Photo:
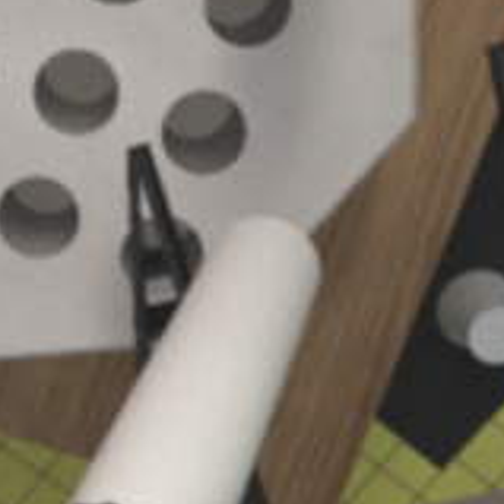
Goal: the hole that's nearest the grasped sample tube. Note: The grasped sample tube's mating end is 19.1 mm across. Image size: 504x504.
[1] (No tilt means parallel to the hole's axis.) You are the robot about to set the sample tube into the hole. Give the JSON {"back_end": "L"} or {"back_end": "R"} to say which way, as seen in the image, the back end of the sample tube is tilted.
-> {"back_end": "L"}

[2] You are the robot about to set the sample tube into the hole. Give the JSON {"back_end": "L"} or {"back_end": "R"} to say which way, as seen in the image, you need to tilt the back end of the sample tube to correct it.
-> {"back_end": "R"}

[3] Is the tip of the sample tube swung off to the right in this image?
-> Yes.

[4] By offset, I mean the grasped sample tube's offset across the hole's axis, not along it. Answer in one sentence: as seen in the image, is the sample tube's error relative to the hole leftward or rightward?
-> Its error is rightward.

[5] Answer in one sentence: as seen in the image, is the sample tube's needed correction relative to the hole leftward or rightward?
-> Its needed correction is leftward.

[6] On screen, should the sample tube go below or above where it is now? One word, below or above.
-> above

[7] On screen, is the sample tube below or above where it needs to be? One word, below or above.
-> below

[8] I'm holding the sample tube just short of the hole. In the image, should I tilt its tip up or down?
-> Down

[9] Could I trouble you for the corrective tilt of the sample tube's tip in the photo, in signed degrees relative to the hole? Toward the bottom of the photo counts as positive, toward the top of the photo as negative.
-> +7°
